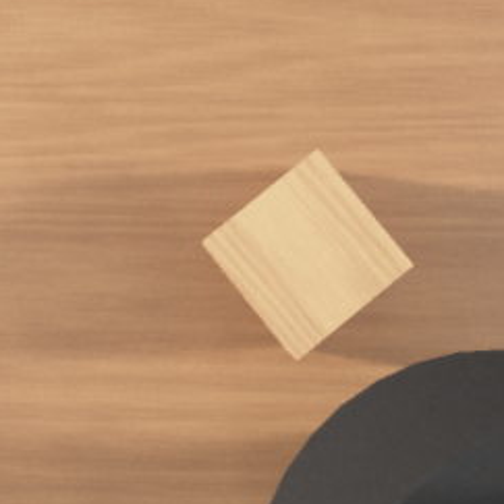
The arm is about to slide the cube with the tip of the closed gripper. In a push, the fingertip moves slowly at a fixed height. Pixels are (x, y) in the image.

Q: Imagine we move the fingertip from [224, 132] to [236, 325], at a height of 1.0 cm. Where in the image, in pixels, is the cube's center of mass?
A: [299, 254]

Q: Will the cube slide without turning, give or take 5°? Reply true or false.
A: false
